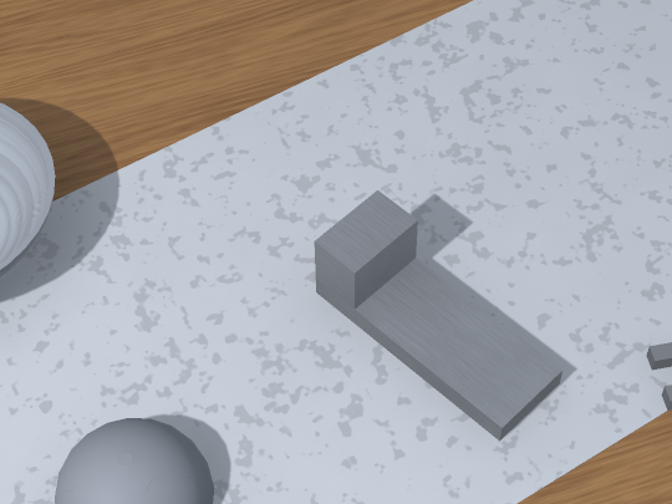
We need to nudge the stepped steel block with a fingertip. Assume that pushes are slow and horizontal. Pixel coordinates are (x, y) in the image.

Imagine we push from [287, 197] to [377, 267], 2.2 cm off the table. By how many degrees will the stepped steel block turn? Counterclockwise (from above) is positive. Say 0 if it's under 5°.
0
